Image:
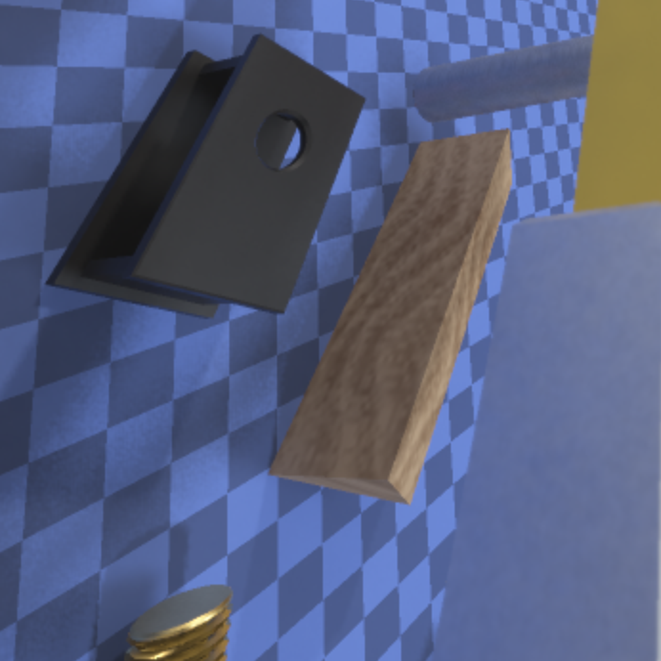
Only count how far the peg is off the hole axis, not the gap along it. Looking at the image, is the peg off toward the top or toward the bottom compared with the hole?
It's off toward the top of the image.
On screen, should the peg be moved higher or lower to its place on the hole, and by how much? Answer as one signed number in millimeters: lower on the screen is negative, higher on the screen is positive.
-4.0 mm
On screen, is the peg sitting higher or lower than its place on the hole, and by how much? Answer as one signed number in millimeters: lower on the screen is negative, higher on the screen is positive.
+4.0 mm
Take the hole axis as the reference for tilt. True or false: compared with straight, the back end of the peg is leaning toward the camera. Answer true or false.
false
